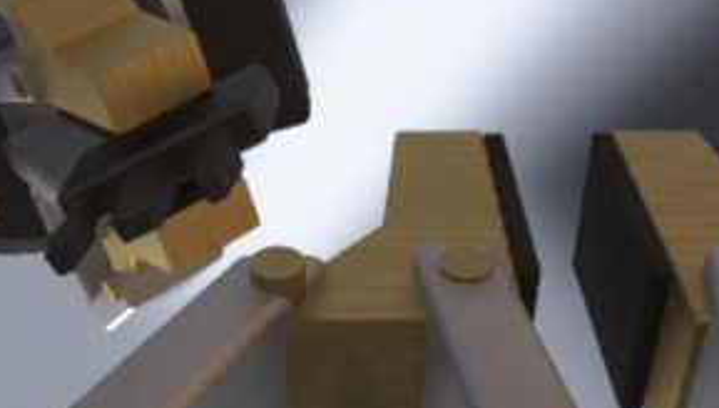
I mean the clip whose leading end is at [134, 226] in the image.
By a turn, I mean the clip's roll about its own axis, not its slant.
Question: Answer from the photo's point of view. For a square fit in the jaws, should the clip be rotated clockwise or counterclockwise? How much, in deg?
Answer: Clockwise, 14°

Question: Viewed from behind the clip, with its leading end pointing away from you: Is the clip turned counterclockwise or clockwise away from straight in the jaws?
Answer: Clockwise
